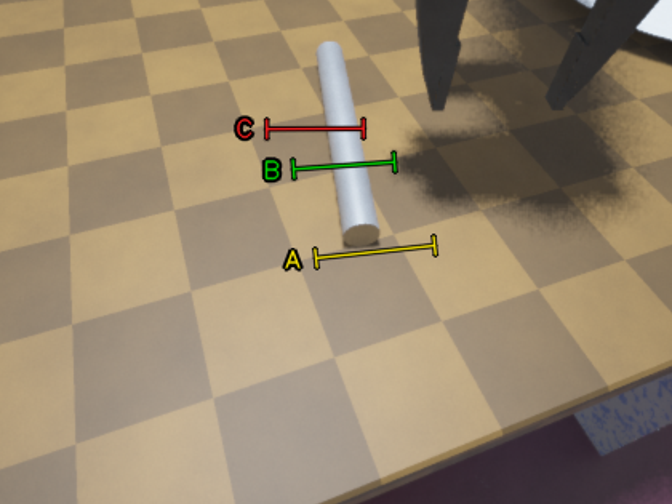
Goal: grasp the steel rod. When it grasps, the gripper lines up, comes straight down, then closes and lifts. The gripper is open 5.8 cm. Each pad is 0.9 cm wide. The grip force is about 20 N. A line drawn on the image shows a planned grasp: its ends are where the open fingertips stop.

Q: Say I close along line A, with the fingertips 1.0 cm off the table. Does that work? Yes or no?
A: No
